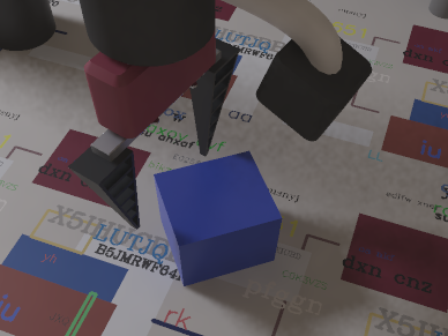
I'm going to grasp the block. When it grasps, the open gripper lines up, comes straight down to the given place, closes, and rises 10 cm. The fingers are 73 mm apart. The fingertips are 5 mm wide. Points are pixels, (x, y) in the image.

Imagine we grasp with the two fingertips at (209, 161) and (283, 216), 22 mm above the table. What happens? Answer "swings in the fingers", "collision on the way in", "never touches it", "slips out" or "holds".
slips out
